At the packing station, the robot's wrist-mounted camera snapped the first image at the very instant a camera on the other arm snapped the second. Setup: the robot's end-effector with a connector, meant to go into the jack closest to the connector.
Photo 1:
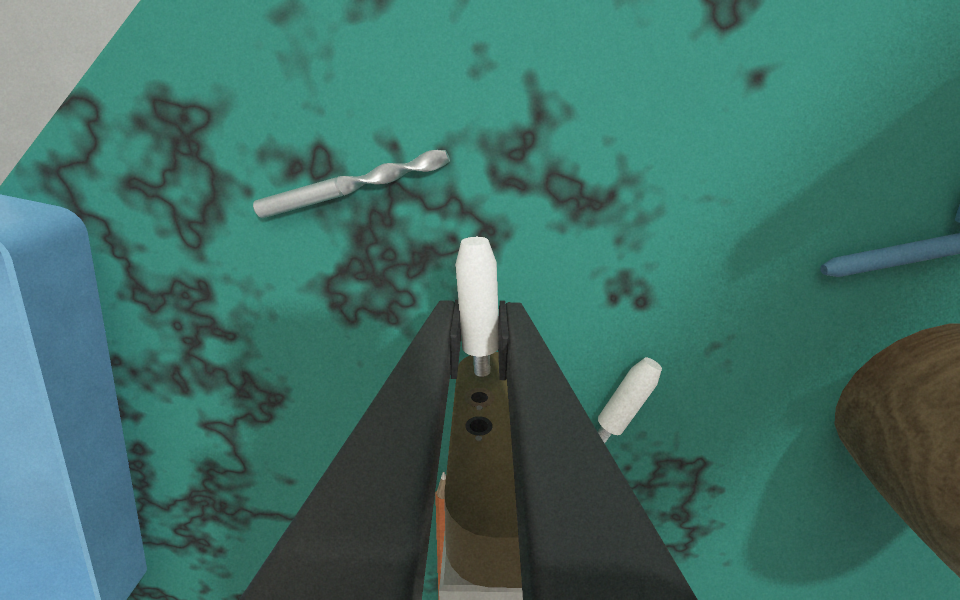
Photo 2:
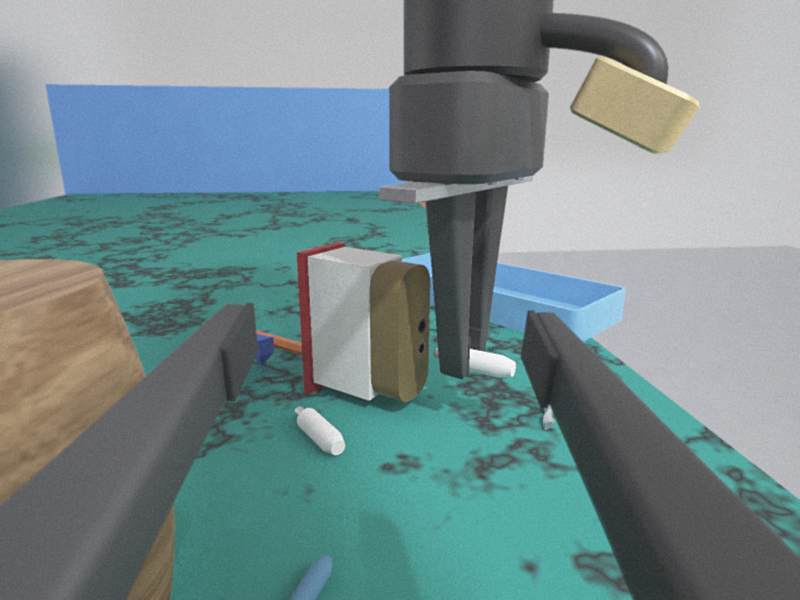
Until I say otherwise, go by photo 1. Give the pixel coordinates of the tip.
[482, 373]
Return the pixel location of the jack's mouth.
[479, 397]
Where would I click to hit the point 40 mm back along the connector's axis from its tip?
[476, 263]
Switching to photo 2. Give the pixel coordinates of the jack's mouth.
[421, 348]
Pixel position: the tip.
[435, 352]
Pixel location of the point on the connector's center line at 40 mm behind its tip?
[501, 366]
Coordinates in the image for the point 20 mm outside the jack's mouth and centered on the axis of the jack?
[451, 355]
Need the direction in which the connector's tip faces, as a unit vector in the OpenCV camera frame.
[-0.87, -0.14, 0.47]
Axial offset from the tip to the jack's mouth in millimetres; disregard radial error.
10 mm
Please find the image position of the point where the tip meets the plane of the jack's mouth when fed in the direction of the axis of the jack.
[420, 349]
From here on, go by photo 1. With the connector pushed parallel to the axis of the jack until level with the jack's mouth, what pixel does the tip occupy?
[481, 396]
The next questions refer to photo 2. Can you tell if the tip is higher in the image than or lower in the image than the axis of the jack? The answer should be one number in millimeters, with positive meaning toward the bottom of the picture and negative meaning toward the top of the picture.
1
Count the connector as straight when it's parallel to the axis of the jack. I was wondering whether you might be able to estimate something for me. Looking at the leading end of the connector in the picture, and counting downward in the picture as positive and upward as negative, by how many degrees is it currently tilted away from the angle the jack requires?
+2°
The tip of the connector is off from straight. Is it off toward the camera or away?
toward
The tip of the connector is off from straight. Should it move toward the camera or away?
away
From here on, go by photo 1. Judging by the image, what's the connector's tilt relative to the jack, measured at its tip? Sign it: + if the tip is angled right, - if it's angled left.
4°
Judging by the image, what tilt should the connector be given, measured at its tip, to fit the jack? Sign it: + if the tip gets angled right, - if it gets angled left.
-4°
